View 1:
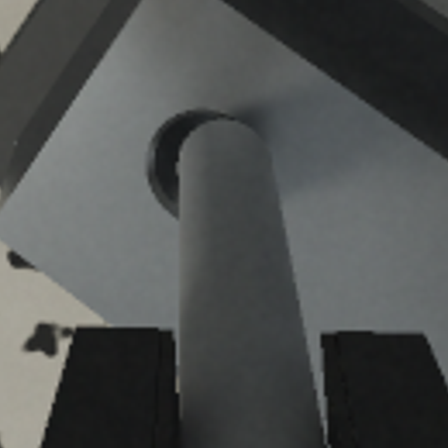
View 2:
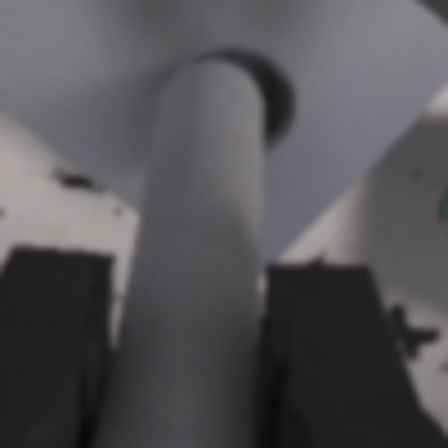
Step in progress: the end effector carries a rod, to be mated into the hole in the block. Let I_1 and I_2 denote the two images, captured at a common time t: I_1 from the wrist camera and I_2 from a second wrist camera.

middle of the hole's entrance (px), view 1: (204, 168)
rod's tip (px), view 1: (225, 168)
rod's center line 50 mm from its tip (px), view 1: (243, 356)
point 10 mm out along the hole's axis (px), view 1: (204, 200)
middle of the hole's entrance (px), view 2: (234, 105)
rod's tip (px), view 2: (211, 106)
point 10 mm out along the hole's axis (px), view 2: (234, 130)
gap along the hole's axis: 0.5 mm
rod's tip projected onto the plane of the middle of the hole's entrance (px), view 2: (211, 105)
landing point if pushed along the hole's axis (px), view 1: (225, 166)
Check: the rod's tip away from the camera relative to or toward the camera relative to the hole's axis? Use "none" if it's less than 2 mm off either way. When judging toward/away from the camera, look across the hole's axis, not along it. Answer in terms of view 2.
none
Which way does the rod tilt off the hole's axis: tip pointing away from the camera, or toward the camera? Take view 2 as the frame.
toward
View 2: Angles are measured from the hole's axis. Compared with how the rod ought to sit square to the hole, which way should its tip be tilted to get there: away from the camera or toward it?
Away from the camera
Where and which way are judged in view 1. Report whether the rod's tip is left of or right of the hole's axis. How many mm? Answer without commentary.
right, 3.3 mm
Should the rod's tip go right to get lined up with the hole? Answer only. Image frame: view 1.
no
